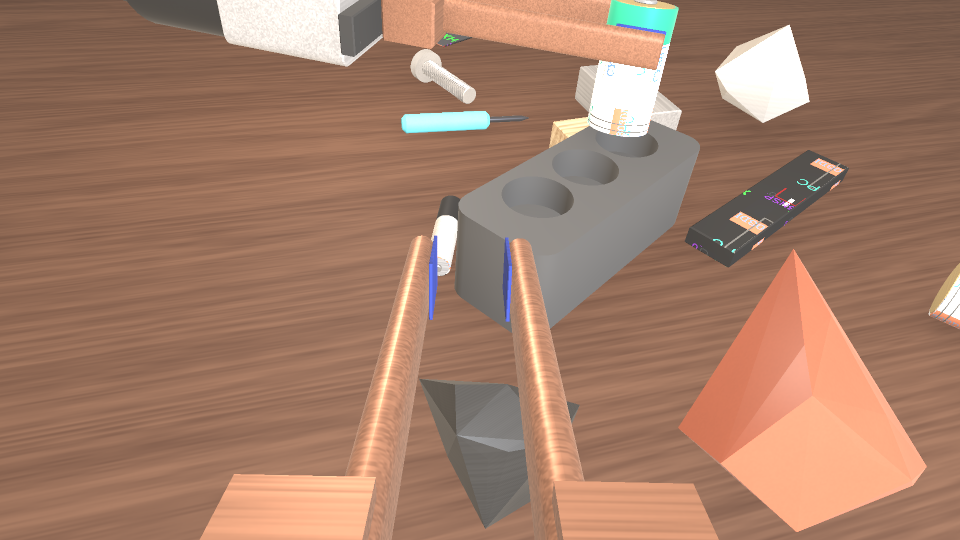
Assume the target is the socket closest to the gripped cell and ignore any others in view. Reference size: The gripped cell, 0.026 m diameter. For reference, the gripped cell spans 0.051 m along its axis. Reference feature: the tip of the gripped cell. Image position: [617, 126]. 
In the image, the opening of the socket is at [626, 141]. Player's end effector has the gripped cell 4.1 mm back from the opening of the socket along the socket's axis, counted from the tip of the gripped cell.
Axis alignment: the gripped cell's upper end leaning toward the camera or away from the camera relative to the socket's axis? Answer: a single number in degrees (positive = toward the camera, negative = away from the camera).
-10.0
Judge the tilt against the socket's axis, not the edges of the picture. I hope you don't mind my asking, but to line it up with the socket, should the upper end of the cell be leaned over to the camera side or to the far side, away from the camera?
Camera side
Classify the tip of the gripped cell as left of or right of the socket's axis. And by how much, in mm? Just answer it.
left, 5.4 mm
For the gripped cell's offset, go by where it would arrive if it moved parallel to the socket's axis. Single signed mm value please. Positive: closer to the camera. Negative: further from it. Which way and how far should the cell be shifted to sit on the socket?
3.0
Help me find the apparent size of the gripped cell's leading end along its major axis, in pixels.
61 px
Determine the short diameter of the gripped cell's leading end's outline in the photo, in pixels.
18 px
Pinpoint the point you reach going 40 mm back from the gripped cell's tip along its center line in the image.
[639, 29]
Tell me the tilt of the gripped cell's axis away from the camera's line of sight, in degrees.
73.3 degrees
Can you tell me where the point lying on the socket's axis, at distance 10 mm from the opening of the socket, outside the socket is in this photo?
[631, 119]
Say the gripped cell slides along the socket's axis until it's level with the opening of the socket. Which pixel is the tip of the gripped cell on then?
[615, 135]
